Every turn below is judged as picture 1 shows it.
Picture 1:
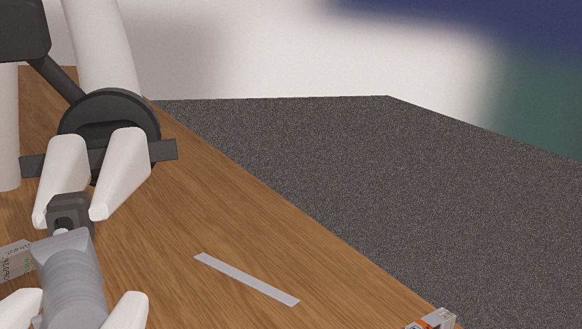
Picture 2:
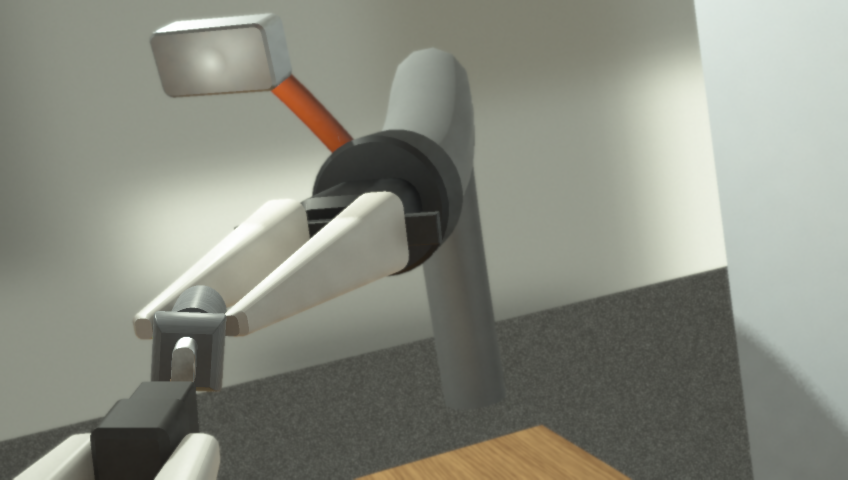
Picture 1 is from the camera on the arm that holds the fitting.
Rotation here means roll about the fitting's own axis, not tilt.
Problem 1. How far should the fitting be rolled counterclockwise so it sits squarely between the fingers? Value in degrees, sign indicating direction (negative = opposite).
-11
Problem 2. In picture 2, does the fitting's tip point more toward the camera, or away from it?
Toward
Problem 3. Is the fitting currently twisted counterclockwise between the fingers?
Yes
